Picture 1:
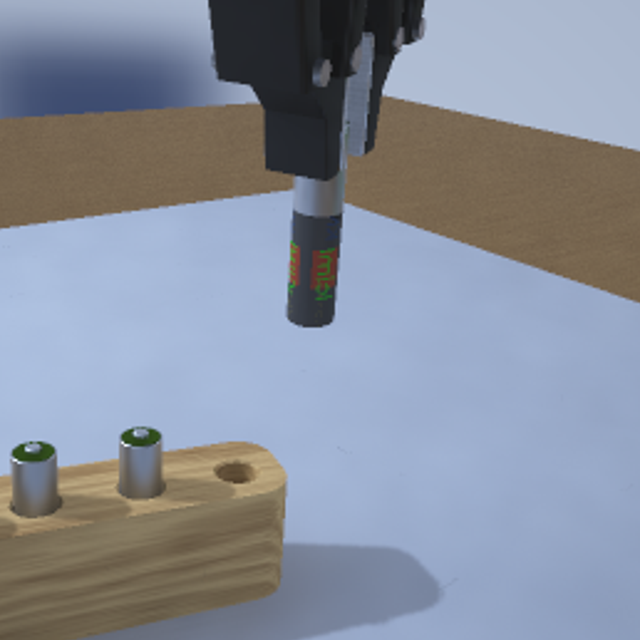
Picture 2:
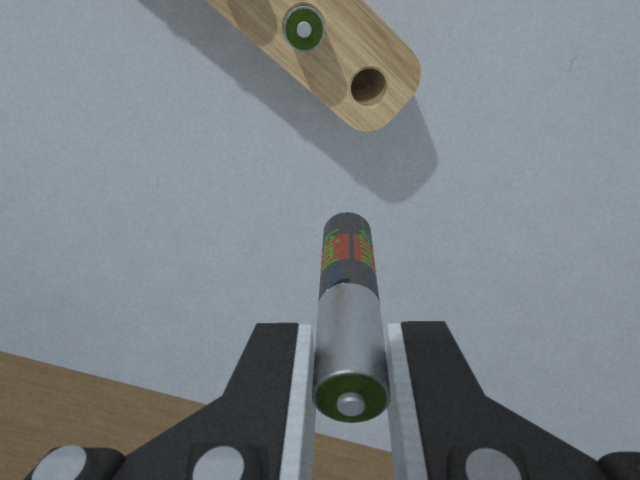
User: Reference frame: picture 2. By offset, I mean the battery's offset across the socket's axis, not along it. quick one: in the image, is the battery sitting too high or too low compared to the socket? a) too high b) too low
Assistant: b

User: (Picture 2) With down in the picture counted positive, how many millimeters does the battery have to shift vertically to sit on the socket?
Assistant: -22 mm

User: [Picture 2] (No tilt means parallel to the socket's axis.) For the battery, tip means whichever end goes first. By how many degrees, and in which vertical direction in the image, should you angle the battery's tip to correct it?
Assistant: 2° down

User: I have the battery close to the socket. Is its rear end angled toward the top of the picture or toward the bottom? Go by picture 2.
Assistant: Bottom

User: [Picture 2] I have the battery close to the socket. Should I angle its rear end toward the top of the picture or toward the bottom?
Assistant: Top

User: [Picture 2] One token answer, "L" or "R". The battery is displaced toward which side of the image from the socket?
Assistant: L

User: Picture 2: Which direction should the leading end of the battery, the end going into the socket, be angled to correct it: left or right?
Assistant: left

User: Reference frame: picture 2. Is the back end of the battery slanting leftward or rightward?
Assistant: It slants leftward.

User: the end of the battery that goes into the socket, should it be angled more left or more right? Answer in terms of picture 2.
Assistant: left
